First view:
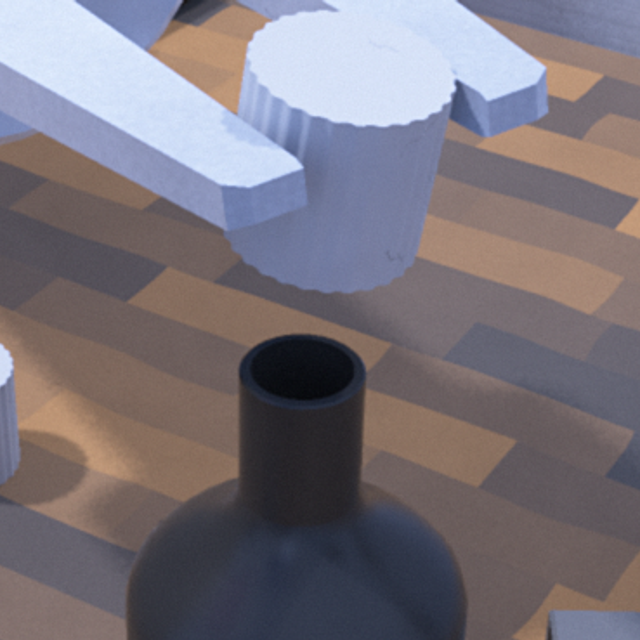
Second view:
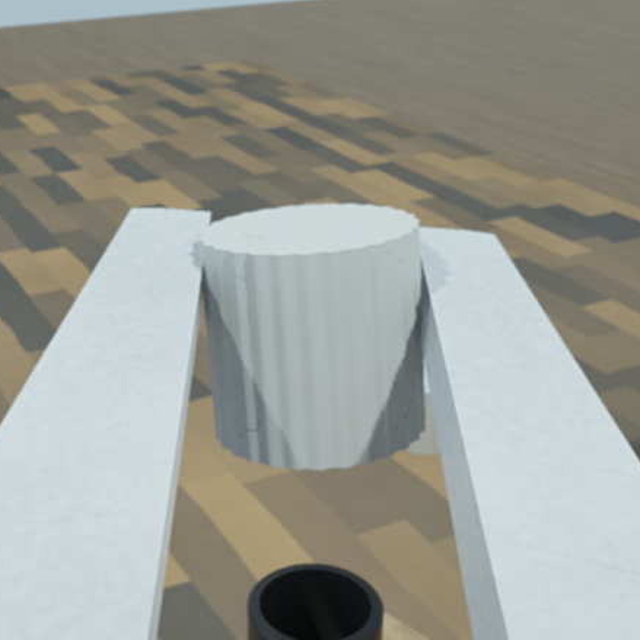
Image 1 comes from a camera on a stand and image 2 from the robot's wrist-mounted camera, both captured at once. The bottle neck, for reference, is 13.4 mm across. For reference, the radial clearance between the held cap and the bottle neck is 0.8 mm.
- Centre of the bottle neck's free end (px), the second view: (315, 603)
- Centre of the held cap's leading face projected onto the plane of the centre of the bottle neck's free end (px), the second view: (315, 585)
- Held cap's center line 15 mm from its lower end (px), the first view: (344, 102)
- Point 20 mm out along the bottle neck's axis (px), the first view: (306, 204)
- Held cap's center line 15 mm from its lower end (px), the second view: (310, 269)
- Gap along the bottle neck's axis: 19 mm
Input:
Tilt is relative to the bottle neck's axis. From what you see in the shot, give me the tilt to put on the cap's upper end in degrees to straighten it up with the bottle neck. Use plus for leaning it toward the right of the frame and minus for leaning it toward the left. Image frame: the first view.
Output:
-7°
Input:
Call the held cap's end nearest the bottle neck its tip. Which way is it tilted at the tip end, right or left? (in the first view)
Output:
left
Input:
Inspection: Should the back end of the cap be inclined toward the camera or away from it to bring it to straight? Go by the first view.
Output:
The back end should be inclined 4° away from the camera.
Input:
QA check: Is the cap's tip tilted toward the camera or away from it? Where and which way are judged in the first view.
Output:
The tip is tilted 4° away from the camera.
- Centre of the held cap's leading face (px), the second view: (319, 424)
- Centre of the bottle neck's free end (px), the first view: (302, 369)
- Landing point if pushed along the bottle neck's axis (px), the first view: (315, 383)
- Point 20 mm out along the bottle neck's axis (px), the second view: (319, 426)
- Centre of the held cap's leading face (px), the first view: (320, 231)
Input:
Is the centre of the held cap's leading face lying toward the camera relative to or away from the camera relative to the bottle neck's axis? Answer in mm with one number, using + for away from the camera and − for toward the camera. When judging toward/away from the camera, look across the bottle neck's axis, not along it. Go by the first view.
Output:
-2
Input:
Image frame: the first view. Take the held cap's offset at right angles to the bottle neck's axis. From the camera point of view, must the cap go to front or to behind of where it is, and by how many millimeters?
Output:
To behind, 2 mm
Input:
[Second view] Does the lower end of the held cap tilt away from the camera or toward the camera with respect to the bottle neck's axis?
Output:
Toward
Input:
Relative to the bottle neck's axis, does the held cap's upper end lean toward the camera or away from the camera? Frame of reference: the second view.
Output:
Away
